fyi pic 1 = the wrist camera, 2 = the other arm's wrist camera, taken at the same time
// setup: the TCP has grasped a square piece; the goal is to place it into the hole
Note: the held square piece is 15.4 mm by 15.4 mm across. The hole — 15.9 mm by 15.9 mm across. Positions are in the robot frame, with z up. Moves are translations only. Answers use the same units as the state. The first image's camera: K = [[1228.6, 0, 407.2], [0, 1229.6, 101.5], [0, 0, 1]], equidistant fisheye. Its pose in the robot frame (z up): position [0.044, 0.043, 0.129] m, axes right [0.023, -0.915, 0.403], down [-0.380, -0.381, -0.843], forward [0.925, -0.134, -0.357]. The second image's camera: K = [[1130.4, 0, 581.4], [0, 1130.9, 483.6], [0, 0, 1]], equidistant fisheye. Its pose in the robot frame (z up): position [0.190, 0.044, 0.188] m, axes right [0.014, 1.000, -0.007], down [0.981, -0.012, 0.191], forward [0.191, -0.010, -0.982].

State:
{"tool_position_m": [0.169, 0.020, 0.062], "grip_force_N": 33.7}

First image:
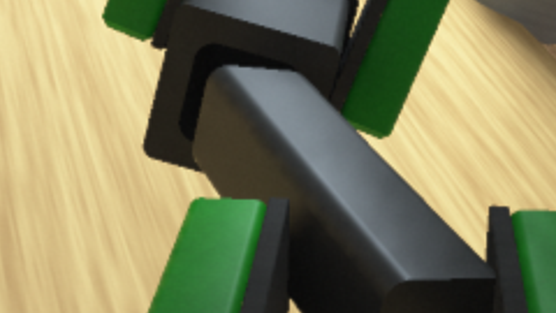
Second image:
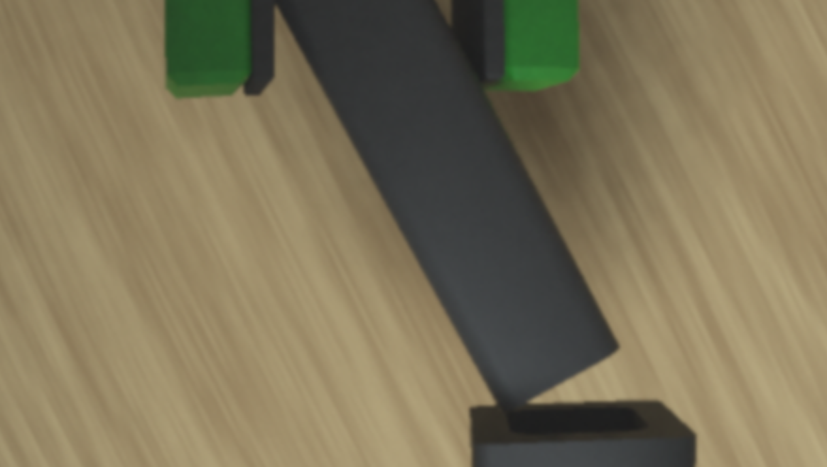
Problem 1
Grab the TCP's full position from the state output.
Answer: [0.169, 0.020, 0.062]

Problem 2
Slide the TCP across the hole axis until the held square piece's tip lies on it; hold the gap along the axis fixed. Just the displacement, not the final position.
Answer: [0.000, 0.002, -0.001]

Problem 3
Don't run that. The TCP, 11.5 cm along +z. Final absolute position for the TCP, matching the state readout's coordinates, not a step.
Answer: [0.169, 0.020, 0.177]
